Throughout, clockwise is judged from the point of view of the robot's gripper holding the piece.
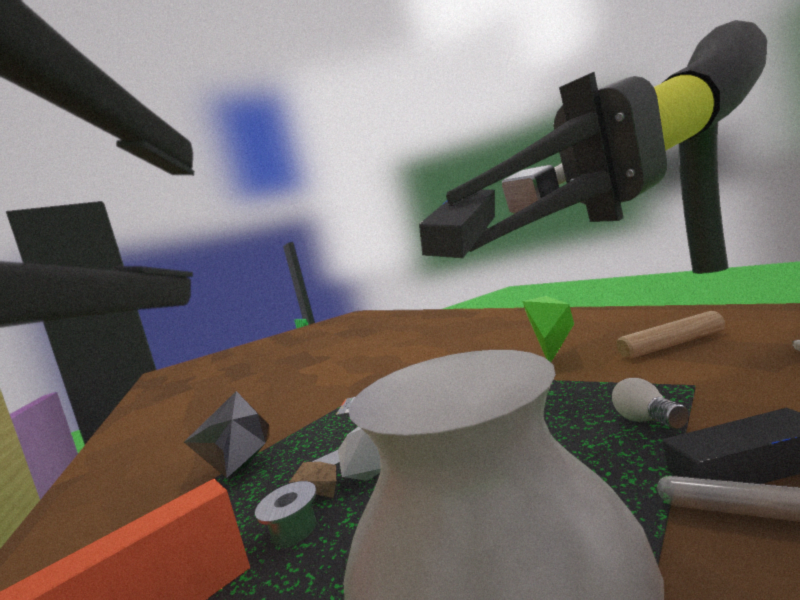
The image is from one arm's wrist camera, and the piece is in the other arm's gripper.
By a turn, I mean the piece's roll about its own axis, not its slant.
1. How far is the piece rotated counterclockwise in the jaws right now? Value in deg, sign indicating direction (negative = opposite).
+17
